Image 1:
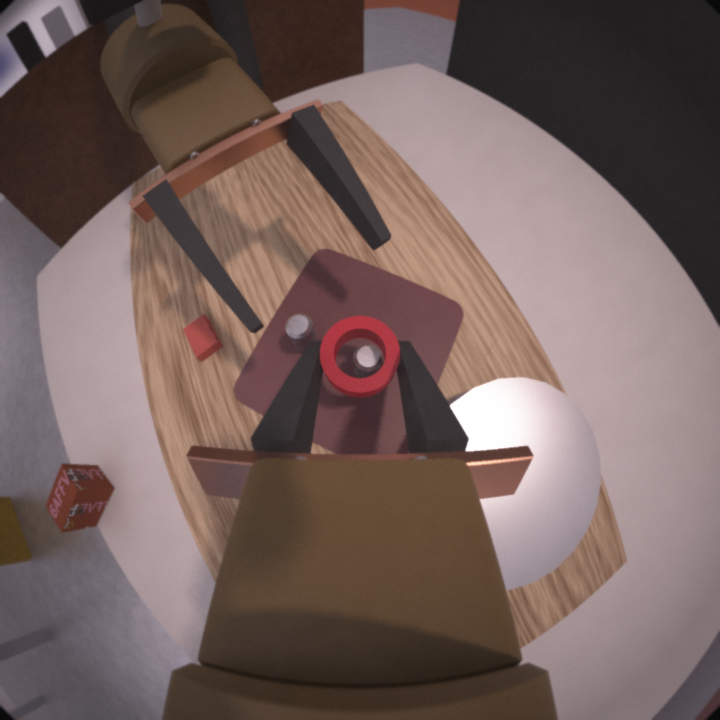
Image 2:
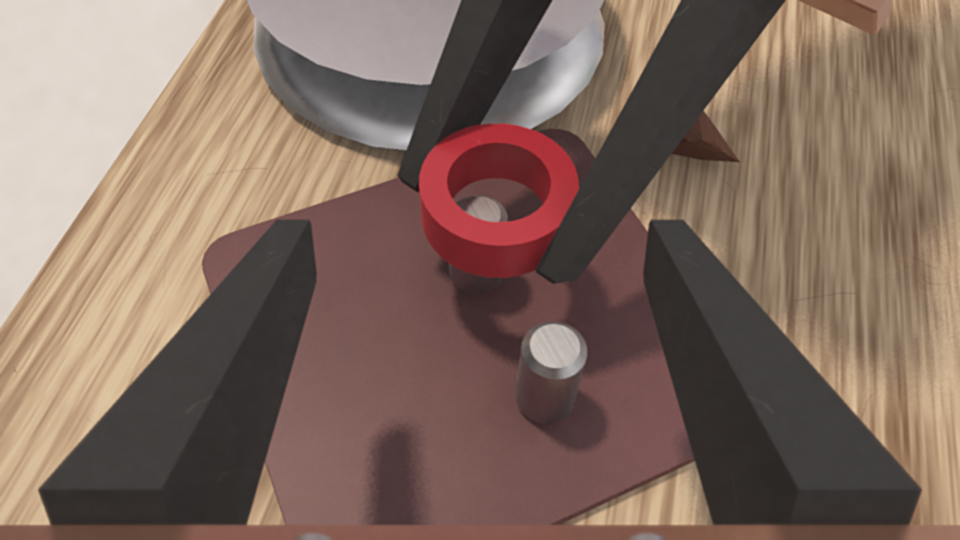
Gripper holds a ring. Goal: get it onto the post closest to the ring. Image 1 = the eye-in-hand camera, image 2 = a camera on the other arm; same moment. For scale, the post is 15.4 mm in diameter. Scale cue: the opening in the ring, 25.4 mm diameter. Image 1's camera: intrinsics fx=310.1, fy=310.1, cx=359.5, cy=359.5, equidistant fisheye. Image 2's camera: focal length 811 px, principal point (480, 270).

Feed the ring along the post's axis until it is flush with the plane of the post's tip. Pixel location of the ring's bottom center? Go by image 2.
(497, 216)

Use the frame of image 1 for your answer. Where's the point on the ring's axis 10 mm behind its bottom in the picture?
(359, 354)

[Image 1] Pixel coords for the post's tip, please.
(367, 356)

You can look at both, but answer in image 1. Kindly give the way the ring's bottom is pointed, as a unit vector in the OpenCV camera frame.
[0.00, 0.29, 0.96]

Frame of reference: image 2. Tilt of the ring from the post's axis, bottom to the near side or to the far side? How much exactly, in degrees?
0°

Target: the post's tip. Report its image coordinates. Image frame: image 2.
(478, 213)

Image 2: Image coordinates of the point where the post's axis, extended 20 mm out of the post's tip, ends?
(479, 161)

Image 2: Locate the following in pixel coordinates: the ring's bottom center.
(497, 215)

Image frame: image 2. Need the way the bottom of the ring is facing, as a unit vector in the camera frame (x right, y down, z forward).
[-0.02, 0.56, 0.83]

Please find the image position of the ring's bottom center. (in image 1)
(359, 360)

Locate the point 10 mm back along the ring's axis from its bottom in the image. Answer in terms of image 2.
(498, 190)

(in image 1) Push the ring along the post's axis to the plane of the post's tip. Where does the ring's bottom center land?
(359, 360)
